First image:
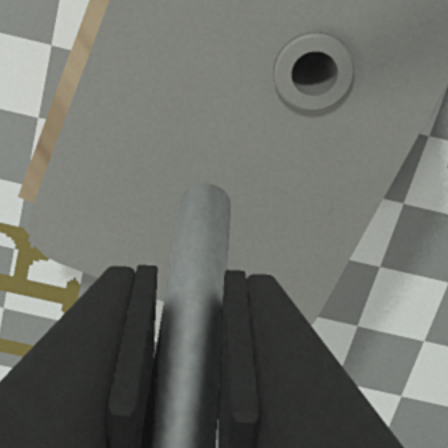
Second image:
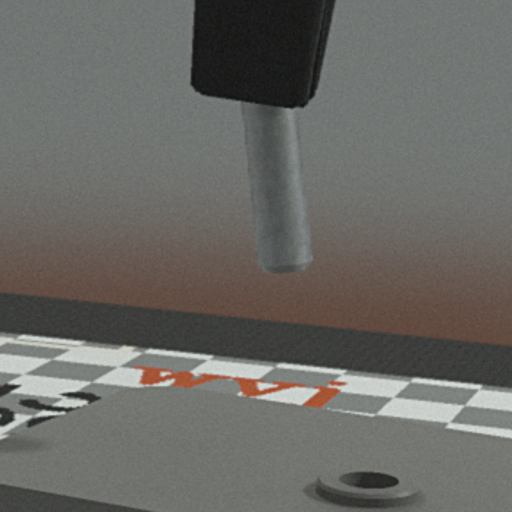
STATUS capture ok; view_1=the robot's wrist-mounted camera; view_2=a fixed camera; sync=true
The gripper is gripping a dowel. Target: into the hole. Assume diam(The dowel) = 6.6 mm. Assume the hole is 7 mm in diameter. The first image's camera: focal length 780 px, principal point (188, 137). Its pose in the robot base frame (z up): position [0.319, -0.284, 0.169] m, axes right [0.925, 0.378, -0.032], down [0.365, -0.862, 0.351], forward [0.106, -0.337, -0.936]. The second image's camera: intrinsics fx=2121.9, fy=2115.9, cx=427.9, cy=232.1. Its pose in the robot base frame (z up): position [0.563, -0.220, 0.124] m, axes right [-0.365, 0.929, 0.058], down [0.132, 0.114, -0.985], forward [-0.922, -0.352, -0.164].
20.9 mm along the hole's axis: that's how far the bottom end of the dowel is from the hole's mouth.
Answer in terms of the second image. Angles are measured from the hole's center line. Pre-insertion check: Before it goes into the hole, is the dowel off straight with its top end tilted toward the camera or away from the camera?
Its top end is tilted 3° away from the camera.

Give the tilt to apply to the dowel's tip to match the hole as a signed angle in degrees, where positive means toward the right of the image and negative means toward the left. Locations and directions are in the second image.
-9°

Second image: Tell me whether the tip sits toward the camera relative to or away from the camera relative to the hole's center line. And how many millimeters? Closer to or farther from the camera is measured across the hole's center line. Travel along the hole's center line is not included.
away, 16.2 mm

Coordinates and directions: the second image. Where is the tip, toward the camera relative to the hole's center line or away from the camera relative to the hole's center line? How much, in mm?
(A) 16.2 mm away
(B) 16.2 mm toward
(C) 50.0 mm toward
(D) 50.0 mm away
A
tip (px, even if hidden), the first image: (205, 200)
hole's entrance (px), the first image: (314, 73)
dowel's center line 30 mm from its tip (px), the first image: (186, 372)
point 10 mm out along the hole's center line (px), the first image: (323, 93)
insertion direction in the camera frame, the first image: [0.03, -0.35, 0.94]
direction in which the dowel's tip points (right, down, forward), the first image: [0.08, -0.49, 0.87]
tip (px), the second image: (286, 270)
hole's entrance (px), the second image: (369, 480)
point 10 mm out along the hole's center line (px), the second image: (373, 395)
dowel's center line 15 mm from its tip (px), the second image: (273, 146)
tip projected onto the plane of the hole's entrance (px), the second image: (277, 438)
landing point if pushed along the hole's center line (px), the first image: (207, 143)

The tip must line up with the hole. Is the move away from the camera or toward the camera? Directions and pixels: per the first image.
toward

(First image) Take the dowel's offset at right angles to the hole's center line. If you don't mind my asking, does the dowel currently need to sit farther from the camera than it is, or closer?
closer

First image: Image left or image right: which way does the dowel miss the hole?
Image left

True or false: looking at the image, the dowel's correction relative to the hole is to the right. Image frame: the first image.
True
